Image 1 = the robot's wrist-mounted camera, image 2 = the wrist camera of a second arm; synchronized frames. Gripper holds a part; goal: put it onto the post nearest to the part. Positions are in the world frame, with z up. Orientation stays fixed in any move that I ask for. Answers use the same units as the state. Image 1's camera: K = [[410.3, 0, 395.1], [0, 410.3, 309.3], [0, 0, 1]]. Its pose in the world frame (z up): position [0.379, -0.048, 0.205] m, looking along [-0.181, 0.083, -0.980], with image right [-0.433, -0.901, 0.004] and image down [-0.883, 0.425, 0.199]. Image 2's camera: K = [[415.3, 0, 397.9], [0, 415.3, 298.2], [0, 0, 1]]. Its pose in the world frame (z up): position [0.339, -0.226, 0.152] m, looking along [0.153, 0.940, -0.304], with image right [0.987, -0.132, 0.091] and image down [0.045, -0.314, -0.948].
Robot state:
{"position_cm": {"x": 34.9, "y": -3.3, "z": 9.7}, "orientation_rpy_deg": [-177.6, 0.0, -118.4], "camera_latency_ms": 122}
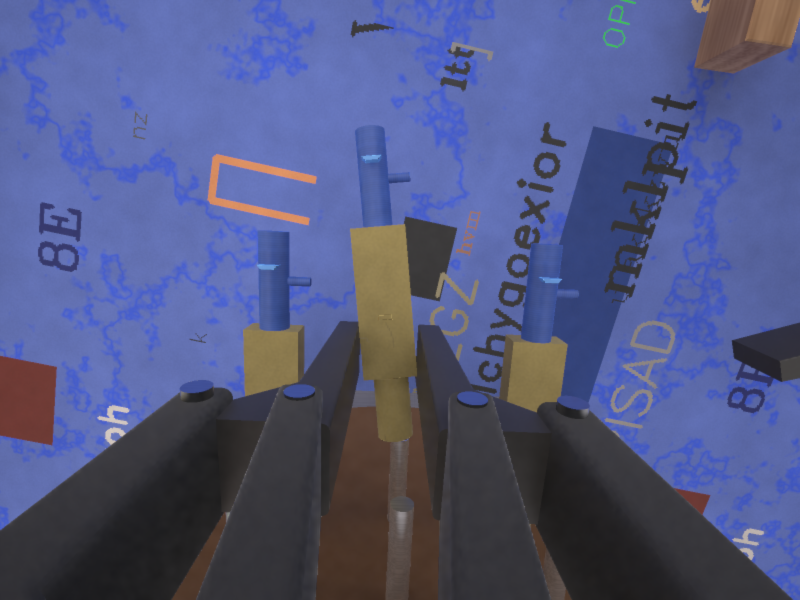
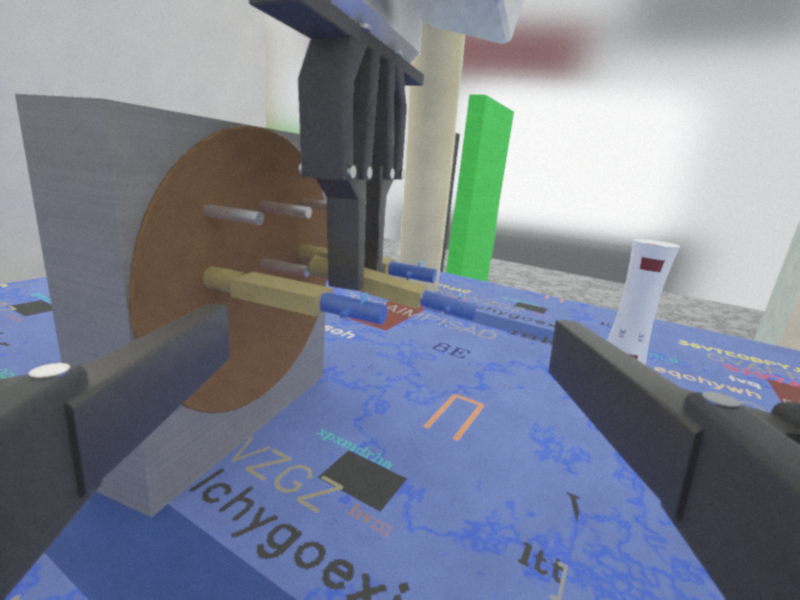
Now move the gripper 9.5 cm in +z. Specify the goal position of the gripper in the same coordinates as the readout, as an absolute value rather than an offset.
{"x": 34.9, "y": -3.3, "z": 19.2}
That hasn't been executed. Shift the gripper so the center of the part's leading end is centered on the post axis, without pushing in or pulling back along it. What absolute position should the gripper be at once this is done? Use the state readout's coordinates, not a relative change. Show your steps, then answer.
Now at {"x": 34.9, "y": -3.3, "z": 9.7}
Move by {"x": -0.1, "y": -0.1, "z": -0.3}
x: 34.9 - 0.1 = 34.8
y: -3.3 - 0.1 = -3.4
z: 9.7 - 0.3 = 9.4
Answer: {"x": 34.8, "y": -3.4, "z": 9.4}
